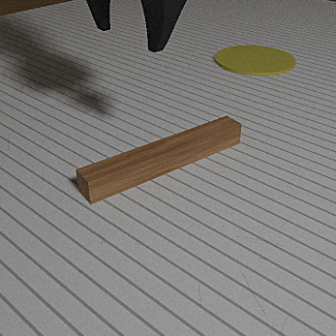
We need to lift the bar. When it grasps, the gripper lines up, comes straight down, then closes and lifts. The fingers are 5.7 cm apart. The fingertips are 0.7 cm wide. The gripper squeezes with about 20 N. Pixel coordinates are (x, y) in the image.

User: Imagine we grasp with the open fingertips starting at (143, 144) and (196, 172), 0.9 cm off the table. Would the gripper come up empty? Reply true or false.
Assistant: false
